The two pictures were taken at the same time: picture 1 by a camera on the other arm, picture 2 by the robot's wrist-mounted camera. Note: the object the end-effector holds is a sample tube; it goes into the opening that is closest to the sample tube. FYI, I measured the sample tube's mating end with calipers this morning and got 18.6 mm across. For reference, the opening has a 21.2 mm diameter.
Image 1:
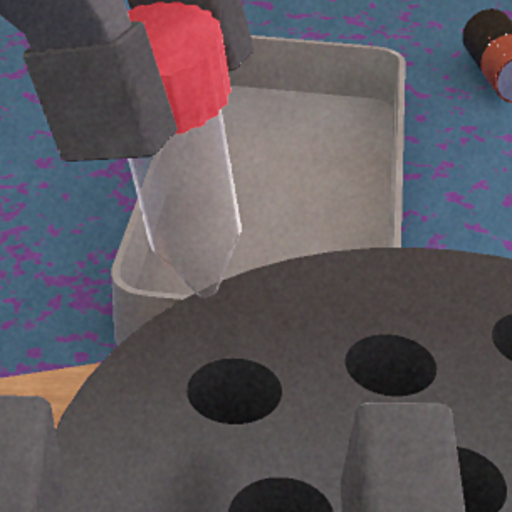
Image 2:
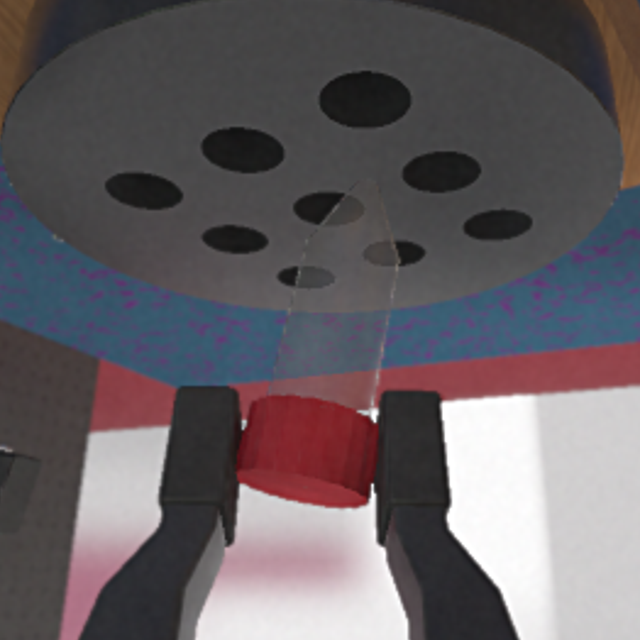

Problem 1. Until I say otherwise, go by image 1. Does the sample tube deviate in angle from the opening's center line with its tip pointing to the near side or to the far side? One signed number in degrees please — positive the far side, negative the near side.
8
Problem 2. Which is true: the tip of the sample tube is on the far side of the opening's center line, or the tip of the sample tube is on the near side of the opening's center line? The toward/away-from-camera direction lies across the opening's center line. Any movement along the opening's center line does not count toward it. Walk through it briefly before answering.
Image 1: tip at [206, 289], opening at [234, 390]
Image 2: tip at [367, 185], opening at [365, 101]
Let g be the gap along the axis, d the offset away from image 1's camera, and s the offset to the right in image 1
s ≈ -6.4 mm
In image 1 it looks 20.7 mm out along the axis: 0.73 g + 0.68 d + 0.01 s = 20.7
In image 2 it looks 0.4 mm across the axis (right is positive): 0.95 d + 0.32 s = 0.4
Solving: g = 26.0 mm, d = 2.6 mm
Answer: Far side
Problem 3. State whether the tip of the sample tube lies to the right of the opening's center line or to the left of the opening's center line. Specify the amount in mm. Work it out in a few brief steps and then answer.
Tip at [206, 289], opening at [234, 390]
Gap along the axis ≈ 26.1 mm
Pushed straight in, it lands at [205, 381]
Its miss has a component of 28.9 px left
Scale that way ≈ 4.49 px/mm
Offset = 28.9 / 4.49 = 6.4 mm
Answer: Left, 6.4 mm
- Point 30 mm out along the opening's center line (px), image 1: [237, 283]
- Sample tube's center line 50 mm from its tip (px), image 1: [166, 98]
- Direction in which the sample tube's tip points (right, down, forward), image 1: [0.10, 0.72, 0.69]
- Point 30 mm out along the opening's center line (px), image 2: [365, 218]
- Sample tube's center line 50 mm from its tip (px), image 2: [316, 417]
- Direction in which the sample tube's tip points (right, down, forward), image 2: [0.18, -0.87, 0.46]
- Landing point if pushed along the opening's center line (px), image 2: [366, 82]
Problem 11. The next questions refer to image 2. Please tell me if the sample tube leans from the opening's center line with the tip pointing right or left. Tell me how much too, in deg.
Right, 10 deg
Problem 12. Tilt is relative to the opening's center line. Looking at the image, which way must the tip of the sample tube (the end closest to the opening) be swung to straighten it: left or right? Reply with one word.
left
